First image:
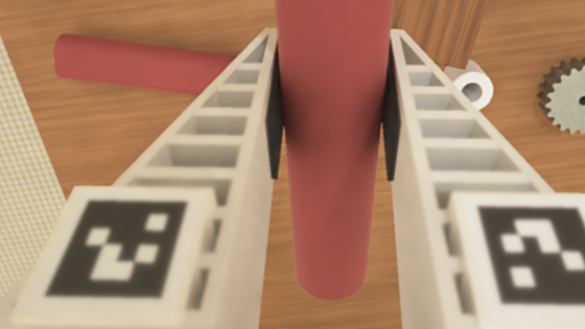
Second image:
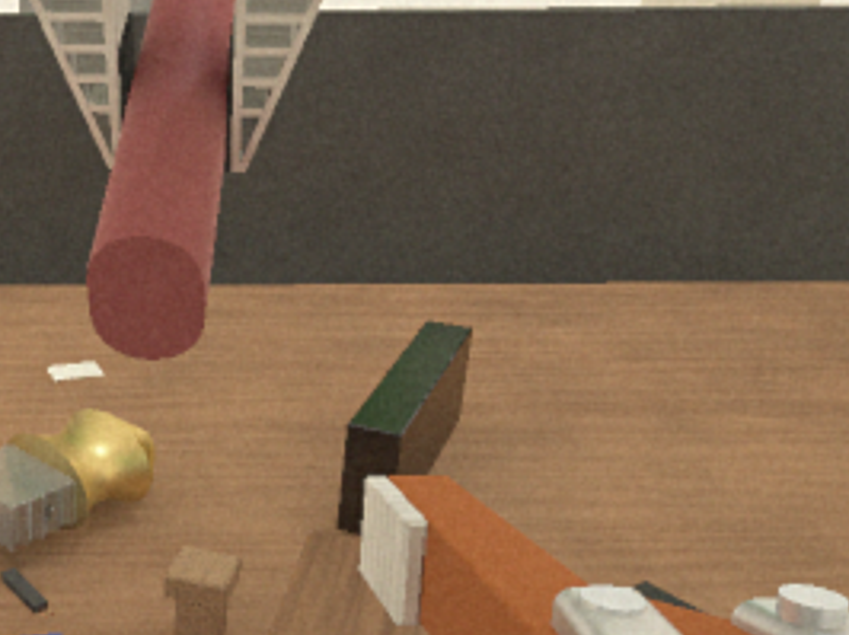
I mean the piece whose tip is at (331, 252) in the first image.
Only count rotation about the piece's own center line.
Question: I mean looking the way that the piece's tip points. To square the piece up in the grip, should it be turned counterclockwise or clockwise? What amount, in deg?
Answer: 2° counterclockwise
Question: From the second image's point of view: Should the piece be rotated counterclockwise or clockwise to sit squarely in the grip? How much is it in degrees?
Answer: 2° clockwise
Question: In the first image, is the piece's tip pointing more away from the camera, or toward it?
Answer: Away
